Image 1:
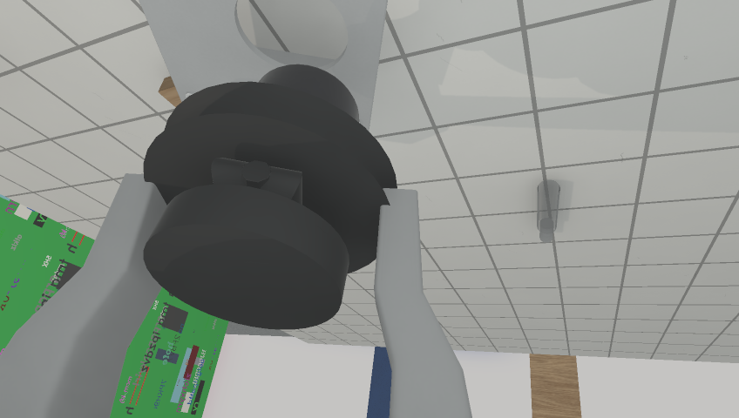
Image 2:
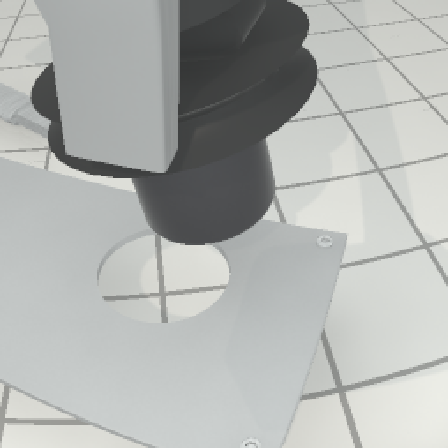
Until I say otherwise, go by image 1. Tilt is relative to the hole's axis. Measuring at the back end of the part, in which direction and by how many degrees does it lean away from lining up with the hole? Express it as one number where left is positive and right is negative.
+4°
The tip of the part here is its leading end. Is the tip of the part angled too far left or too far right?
Too far right
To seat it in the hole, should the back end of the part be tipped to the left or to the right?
right
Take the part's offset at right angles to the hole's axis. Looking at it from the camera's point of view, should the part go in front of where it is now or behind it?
front
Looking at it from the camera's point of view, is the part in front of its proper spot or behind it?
behind
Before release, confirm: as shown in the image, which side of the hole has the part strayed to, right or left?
Right
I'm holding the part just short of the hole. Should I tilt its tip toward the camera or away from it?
Toward the camera.
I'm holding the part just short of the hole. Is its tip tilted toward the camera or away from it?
Away from the camera.
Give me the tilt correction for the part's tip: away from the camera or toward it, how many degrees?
Toward the camera, 11°
